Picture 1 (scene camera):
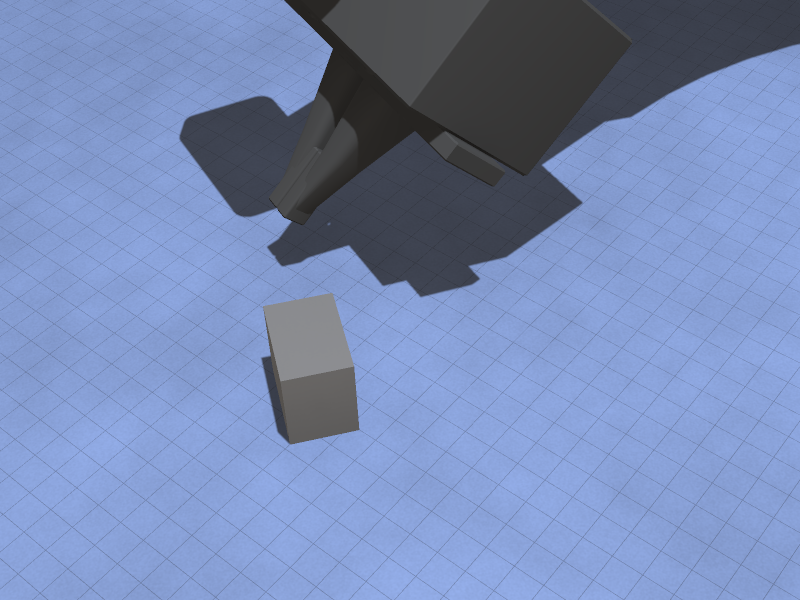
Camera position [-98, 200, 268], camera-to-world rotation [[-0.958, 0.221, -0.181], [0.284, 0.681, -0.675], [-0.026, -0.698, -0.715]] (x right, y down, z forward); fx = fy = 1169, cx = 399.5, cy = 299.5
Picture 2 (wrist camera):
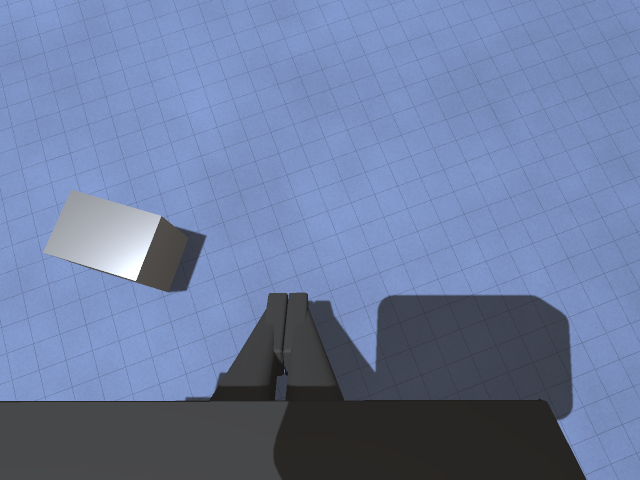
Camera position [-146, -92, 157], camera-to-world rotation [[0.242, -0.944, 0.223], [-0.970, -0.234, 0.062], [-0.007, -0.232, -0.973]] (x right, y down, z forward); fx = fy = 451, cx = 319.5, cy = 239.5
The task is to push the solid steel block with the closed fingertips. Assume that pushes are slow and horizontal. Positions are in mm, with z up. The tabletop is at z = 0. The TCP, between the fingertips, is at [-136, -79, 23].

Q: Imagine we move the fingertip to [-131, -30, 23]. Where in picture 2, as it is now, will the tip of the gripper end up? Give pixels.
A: [136, 248]

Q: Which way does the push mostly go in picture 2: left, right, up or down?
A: left

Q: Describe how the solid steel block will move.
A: It slides along with almost no turn.
